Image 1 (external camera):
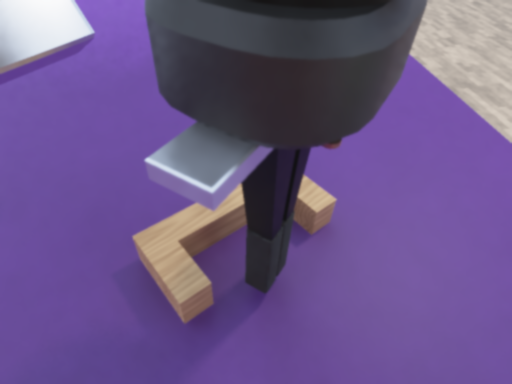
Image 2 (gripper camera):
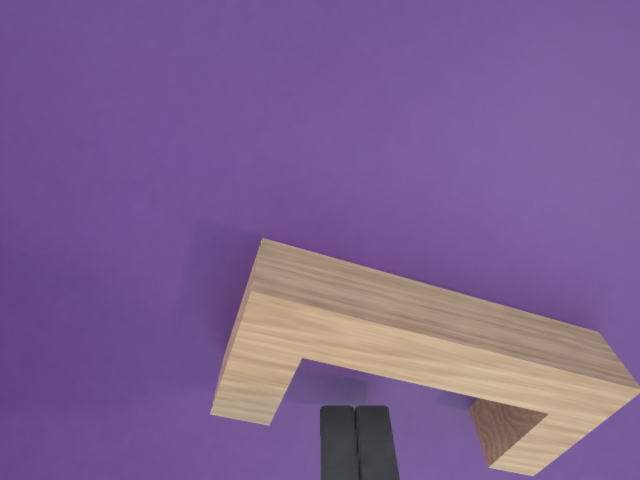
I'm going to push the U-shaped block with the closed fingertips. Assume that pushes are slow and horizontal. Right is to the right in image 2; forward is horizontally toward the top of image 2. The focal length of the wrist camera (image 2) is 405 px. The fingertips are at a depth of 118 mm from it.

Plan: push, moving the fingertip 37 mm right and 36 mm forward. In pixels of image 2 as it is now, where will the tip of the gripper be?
(511, 330)

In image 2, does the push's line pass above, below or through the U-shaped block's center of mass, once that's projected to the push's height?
Below it

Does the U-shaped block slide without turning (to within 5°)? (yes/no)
no

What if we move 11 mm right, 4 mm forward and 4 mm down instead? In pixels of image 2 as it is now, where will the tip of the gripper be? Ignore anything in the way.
(391, 395)
